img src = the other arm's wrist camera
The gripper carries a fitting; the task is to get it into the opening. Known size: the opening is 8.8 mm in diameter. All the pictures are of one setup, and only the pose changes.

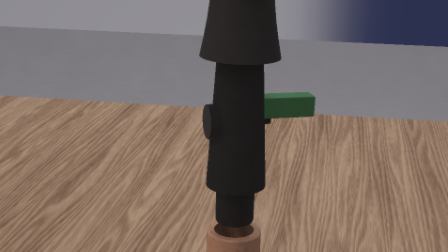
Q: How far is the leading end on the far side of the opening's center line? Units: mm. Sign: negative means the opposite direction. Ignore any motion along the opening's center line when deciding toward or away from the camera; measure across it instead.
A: 0
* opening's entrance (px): x=233, y=228
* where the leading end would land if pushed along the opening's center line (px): x=233, y=228

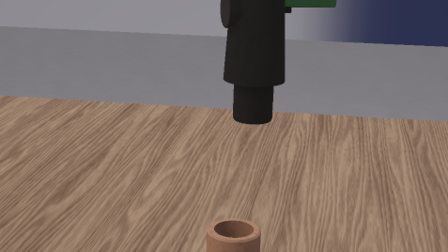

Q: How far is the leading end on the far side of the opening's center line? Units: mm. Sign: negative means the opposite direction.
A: 3
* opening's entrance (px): x=233, y=228
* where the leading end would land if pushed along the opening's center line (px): x=247, y=223

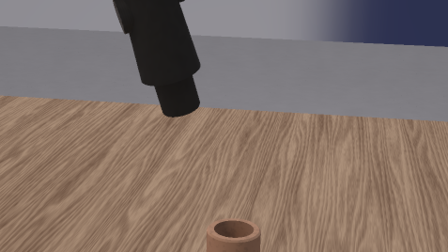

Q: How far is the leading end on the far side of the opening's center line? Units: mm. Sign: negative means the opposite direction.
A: 6
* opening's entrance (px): x=233, y=228
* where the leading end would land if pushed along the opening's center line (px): x=181, y=215

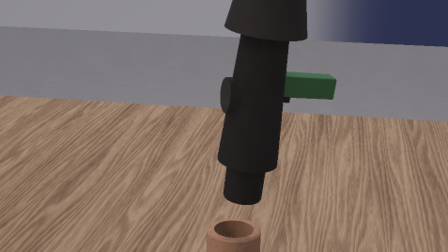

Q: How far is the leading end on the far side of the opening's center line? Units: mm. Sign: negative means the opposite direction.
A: 0
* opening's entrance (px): x=233, y=228
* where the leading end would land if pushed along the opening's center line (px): x=240, y=229

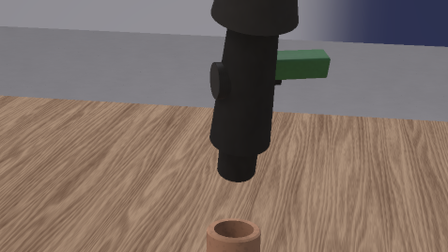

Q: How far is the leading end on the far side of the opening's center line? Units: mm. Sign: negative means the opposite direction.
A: 3
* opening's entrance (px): x=233, y=228
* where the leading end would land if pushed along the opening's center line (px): x=234, y=223

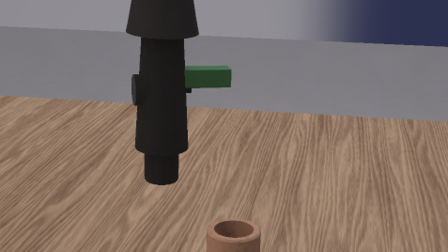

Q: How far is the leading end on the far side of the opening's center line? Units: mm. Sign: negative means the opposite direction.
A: 22
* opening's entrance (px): x=233, y=228
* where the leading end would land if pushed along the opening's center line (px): x=161, y=190

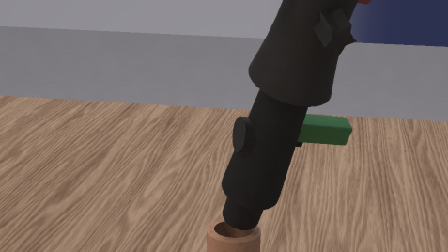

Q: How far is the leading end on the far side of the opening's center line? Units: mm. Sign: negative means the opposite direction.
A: 1
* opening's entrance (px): x=233, y=228
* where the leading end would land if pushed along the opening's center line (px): x=239, y=227

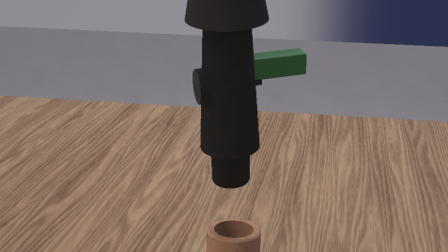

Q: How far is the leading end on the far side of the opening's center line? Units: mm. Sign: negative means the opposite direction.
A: 4
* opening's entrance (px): x=233, y=228
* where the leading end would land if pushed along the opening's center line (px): x=229, y=221
